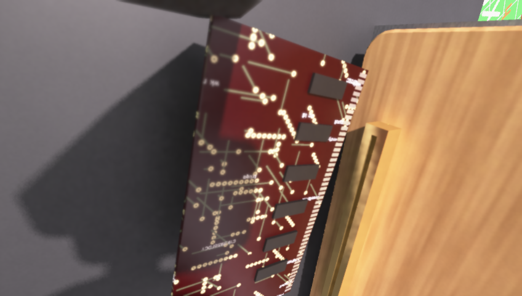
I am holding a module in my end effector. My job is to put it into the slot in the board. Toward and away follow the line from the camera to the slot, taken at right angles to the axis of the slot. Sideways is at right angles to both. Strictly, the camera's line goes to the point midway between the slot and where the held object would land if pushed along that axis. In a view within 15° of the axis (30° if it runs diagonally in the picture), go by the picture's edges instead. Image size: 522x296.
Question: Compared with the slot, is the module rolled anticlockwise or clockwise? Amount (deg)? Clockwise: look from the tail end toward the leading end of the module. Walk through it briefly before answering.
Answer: Across its leading end, its midline runs from [290, 285] to [364, 78]
Matched to the slot, that would run from [290, 285] to [364, 78]
So it's rolled about 0°
Answer: 0°
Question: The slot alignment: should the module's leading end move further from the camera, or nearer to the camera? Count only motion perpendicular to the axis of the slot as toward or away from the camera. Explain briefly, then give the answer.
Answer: Leading end at [321, 198], slot at [343, 244]
Gap along the axis ≈ 10.1 mm
Pushed straight in, it lands at [340, 192]
Its miss has a component of 19.1 px nearer to the camera
Scale that way ≈ 1.59 px/mm
Offset = 19.1 / 1.59 = 12.0 mm
Answer: Further
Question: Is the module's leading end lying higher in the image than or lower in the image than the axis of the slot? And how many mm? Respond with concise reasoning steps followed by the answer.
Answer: Leading end at [321, 198], slot at [343, 244]
Gap along the axis ≈ 10.1 mm
Pushed straight in, it lands at [340, 192]
Its miss has a component of 49.9 px toward the top of the picture
Scale that way ≈ 2.59 px/mm
Offset = 49.9 / 2.59 = 19.3 mm
Answer: Higher, 19.3 mm
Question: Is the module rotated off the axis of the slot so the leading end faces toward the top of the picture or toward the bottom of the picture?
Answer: Down
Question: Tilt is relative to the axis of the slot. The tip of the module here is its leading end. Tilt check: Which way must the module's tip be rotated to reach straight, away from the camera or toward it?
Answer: The tip must be rotated 11° toward the camera.
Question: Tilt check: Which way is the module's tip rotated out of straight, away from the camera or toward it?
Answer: The tip is rotated 11° away from the camera.
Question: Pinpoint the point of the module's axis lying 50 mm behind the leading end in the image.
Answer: [198, 220]
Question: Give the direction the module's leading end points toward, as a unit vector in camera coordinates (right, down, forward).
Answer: [0.82, 0.01, 0.57]
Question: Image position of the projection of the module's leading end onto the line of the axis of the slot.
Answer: [326, 252]
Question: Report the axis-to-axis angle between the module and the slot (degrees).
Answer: 11°
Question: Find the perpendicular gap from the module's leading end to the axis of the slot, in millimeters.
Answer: 22.7 mm
